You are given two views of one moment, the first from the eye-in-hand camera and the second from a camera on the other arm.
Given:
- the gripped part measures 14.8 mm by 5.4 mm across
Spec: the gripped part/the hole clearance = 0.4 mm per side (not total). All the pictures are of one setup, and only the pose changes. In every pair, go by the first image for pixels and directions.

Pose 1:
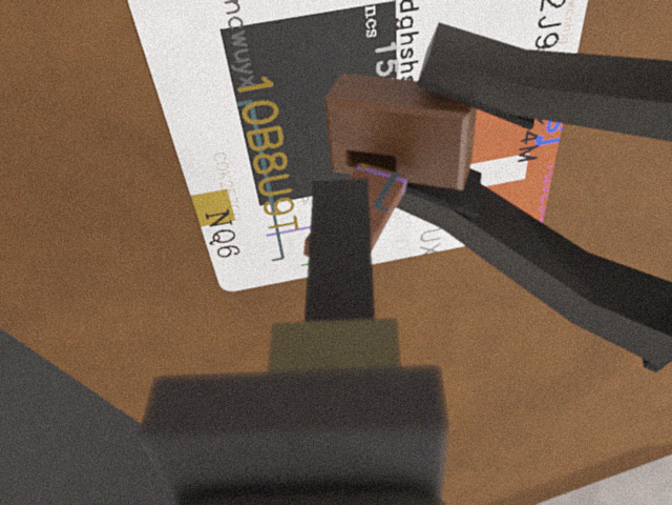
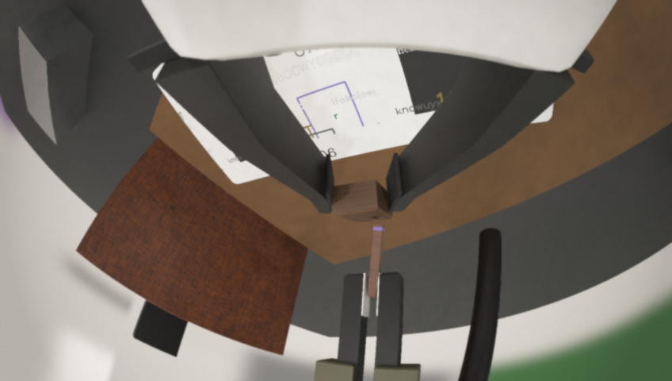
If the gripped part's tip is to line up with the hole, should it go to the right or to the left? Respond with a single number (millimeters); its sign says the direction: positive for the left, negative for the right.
5.1
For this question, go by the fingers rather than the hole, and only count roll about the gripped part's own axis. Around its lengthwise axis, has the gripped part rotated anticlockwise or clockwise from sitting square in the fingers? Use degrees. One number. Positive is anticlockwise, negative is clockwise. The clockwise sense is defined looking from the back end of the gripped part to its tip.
-8
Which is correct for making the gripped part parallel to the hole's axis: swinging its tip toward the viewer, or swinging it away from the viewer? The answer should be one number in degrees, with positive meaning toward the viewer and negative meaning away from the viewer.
8
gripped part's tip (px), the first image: (382, 176)

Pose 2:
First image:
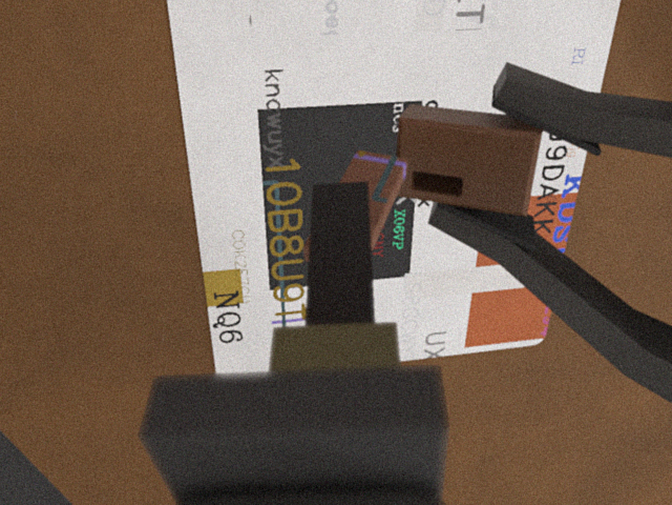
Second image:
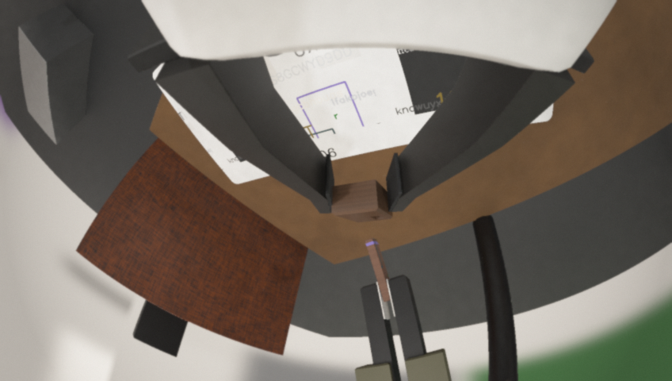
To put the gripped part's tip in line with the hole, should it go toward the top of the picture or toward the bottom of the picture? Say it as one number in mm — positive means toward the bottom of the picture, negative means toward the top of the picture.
9.6
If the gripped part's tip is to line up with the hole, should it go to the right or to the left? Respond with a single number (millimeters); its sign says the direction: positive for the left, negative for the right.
-13.9
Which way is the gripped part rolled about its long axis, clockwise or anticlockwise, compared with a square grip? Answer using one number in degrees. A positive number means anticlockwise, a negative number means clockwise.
-3
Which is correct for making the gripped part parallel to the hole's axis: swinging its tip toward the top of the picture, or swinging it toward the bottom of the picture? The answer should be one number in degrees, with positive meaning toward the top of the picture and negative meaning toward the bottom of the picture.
-15
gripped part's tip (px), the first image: (382, 161)

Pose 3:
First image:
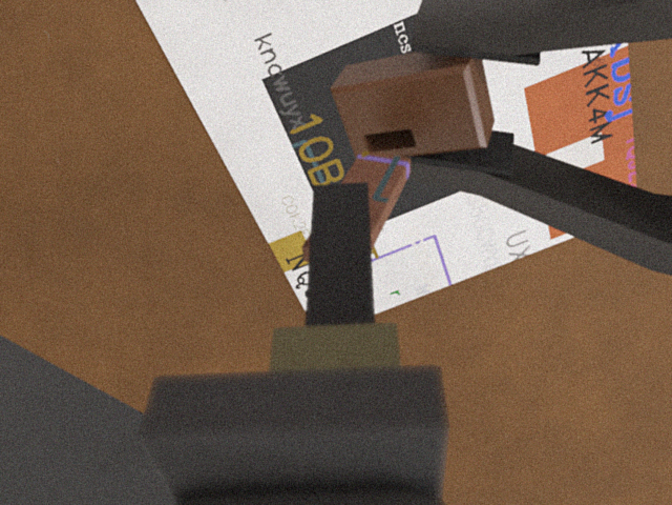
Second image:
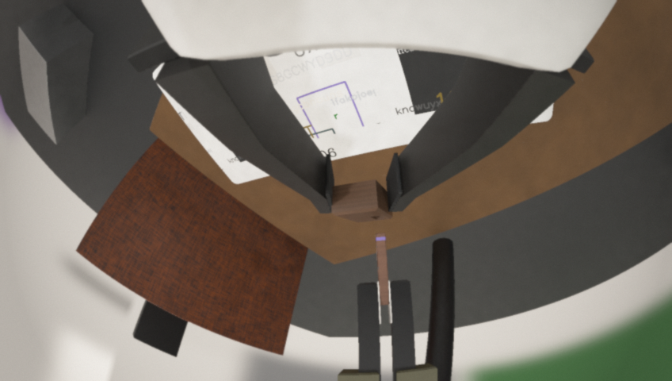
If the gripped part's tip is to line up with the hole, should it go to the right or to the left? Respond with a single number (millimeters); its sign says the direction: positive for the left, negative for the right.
1.8
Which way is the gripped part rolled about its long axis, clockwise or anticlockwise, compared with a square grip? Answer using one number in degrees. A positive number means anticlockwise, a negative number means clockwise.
0
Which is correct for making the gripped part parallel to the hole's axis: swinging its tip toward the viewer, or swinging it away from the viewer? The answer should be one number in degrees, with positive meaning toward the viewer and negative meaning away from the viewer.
-1
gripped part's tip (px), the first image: (385, 161)

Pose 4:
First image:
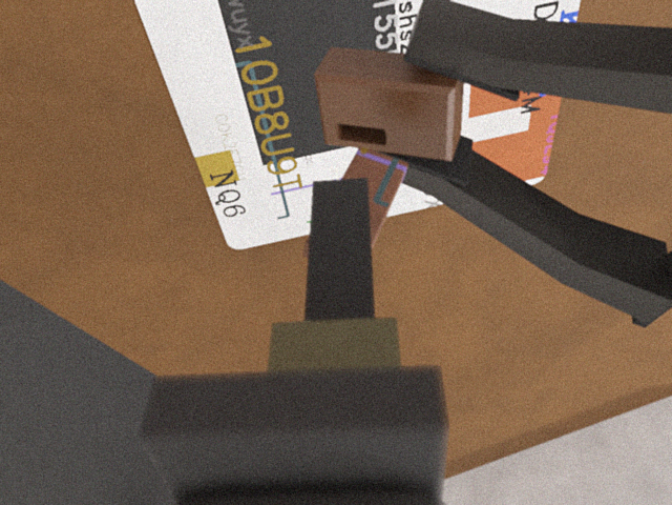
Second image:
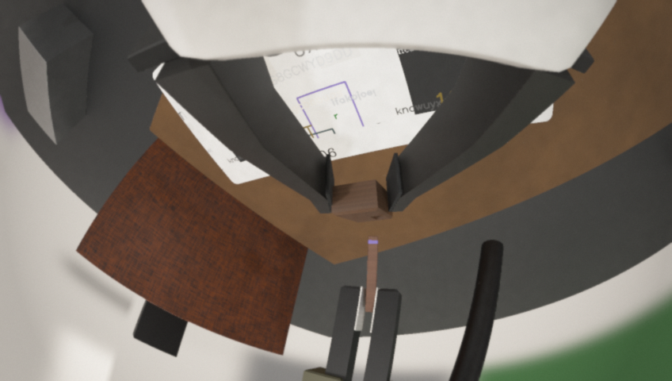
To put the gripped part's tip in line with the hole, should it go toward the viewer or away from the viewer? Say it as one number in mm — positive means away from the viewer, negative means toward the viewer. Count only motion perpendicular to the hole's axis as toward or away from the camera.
5.1
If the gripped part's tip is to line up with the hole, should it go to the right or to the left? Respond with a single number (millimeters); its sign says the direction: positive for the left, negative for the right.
8.8
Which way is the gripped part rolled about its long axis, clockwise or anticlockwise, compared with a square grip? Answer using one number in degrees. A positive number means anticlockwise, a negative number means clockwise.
-14
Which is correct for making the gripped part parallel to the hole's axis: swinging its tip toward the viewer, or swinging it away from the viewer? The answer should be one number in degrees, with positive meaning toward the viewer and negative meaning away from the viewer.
5
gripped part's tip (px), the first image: (382, 161)

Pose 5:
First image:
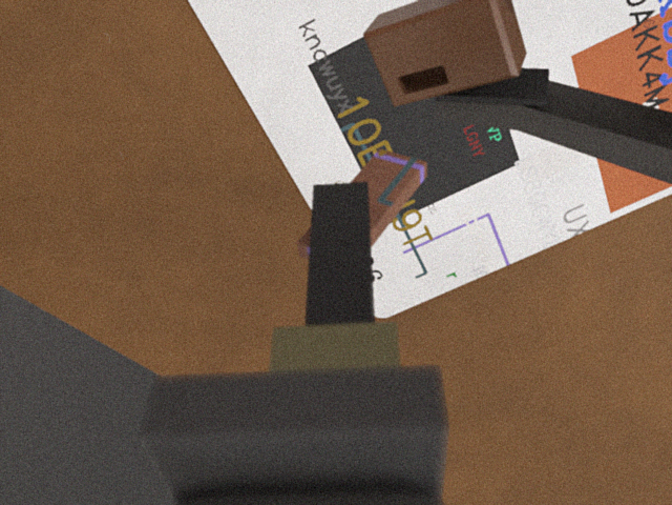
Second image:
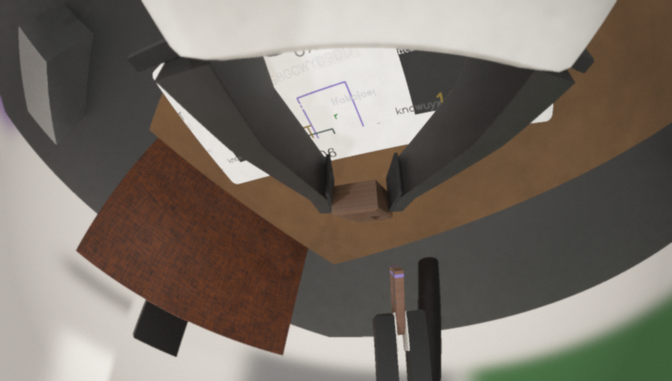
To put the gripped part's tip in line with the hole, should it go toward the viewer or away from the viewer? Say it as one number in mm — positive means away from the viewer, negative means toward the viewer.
-6.1
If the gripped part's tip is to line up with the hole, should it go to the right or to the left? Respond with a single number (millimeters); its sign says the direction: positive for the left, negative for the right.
6.6
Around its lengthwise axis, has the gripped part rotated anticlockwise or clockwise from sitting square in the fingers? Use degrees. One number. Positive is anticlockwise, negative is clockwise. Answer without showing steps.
0
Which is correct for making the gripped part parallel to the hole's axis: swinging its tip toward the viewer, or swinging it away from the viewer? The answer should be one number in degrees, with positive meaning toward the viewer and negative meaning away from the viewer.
-6
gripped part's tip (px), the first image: (403, 162)
